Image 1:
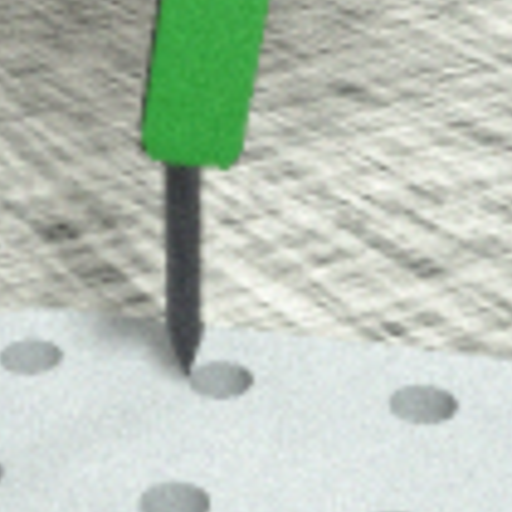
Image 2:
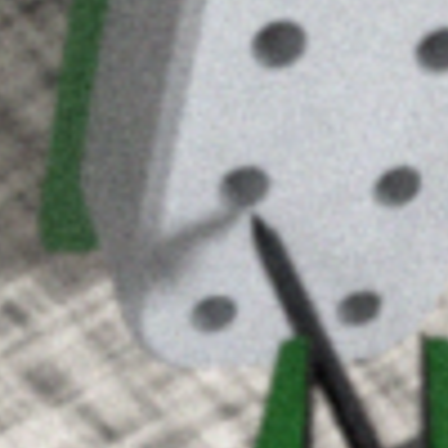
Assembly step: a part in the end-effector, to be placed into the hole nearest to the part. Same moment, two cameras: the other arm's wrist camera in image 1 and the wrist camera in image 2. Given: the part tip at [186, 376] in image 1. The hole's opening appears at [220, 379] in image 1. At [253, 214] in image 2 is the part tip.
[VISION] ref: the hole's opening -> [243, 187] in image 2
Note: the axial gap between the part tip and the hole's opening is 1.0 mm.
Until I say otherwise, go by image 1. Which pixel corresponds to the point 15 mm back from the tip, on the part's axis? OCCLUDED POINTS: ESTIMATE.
[183, 240]
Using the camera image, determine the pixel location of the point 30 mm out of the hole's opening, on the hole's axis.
[217, 92]
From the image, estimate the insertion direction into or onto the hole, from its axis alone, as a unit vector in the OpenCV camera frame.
[0.07, 0.83, 0.55]
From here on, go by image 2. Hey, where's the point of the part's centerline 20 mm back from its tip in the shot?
[309, 331]
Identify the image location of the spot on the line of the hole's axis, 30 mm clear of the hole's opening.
[325, 372]
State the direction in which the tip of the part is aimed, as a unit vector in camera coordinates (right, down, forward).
[-0.34, -0.70, 0.64]
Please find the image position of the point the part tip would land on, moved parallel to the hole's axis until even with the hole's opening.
[251, 208]
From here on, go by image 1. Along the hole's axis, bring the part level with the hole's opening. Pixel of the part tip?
[186, 385]
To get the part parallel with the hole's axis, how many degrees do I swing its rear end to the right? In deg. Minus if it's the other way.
0
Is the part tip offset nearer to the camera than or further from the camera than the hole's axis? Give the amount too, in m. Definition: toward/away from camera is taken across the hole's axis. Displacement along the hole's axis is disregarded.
0.0008 m nearer
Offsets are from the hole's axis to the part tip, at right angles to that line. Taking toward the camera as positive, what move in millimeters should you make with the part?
-0.8 mm
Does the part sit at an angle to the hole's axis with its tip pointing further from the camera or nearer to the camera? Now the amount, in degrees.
1° further
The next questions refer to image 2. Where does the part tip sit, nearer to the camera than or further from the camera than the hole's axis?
further
